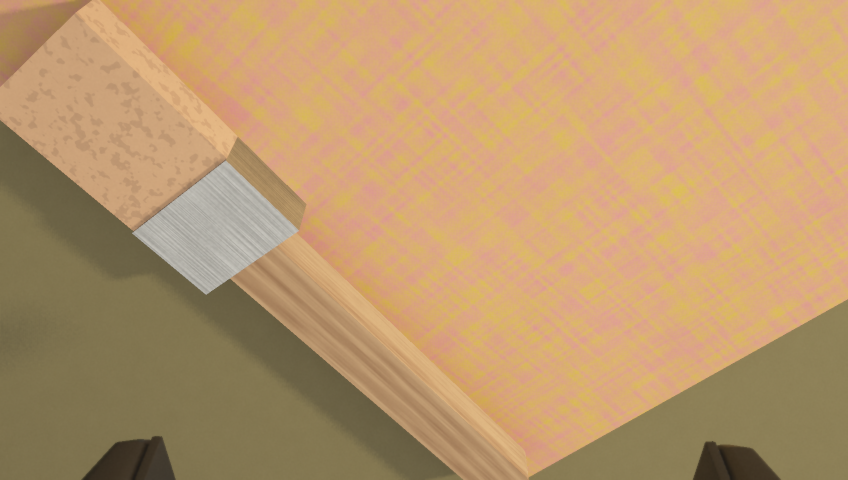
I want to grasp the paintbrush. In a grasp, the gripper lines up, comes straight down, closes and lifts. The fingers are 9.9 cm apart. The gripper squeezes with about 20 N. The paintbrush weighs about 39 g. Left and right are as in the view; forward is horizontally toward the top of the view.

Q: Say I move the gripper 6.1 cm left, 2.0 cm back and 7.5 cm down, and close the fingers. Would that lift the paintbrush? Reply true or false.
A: true
